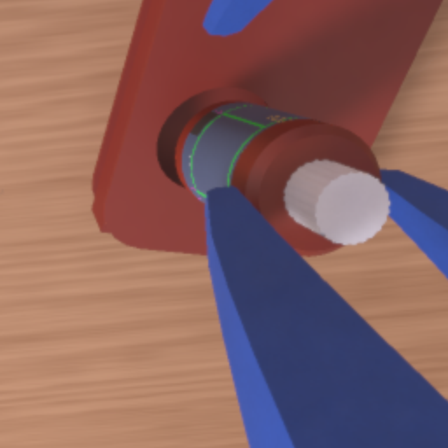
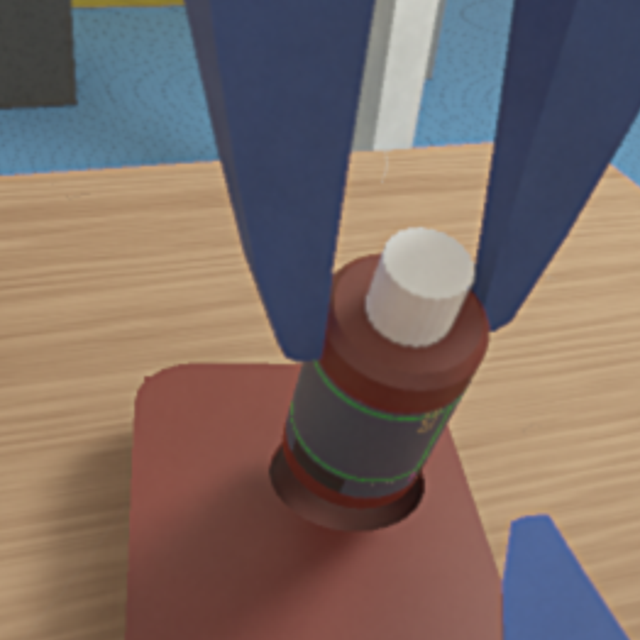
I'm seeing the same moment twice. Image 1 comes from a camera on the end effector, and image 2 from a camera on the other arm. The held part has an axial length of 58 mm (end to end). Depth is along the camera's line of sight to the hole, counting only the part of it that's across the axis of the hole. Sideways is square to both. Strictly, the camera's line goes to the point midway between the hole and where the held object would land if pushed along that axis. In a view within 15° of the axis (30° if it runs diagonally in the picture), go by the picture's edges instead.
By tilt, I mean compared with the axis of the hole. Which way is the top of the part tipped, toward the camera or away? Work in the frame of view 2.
toward
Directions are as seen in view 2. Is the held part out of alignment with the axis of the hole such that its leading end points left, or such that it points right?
Left
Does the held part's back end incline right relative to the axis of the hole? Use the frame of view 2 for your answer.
Yes
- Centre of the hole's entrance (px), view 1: (215,141)
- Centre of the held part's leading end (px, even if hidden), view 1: (225,152)
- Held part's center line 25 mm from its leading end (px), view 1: (270,172)
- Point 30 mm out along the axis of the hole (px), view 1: (260,197)
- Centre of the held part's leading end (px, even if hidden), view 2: (350,450)
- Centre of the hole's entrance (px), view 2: (347,474)
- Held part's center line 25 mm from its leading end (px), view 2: (379,381)
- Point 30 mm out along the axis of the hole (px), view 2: (367,361)
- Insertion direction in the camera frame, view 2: [-0.08, 0.75, 0.66]
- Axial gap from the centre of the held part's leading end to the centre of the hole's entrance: 7.2 mm
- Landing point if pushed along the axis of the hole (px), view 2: (346,475)
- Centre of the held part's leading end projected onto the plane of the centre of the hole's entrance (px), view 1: (216,140)
